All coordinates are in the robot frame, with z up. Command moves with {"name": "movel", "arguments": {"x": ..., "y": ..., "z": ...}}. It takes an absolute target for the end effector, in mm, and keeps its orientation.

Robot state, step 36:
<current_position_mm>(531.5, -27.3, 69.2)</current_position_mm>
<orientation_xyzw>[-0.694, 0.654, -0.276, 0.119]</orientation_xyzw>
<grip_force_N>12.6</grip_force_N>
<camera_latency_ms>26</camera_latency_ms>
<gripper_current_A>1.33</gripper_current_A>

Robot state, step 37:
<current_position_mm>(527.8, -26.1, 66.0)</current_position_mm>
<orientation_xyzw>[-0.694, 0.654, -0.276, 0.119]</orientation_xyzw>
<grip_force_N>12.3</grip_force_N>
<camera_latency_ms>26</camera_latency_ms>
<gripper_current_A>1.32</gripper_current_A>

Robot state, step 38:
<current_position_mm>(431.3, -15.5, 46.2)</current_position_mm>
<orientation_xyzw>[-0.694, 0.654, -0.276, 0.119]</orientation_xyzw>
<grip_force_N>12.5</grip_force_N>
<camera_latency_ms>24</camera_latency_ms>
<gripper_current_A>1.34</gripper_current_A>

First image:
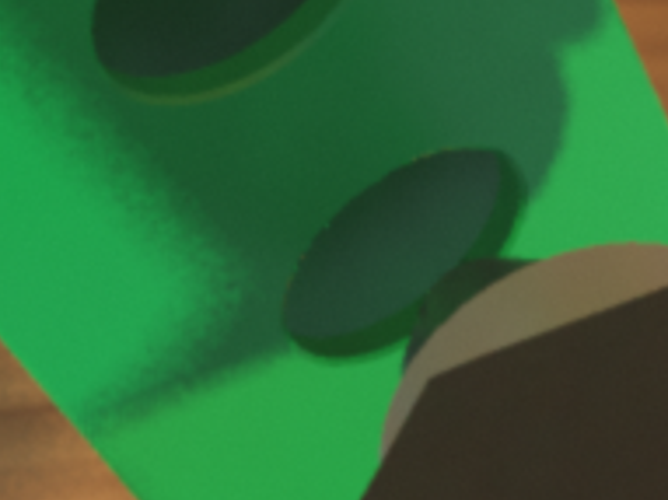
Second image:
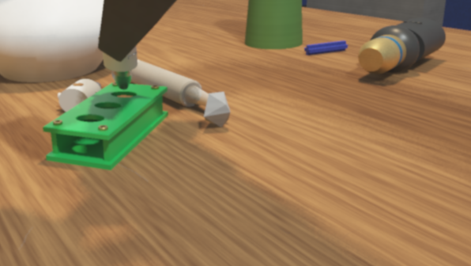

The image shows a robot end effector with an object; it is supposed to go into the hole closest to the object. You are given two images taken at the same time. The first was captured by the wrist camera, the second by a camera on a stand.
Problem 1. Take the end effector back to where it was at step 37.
{"name": "movel", "arguments": {"x": 527.8, "y": -26.1, "z": 66.0}}

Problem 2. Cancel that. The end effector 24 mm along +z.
{"name": "movel", "arguments": {"x": 431.3, "y": -15.5, "z": 70.2}}
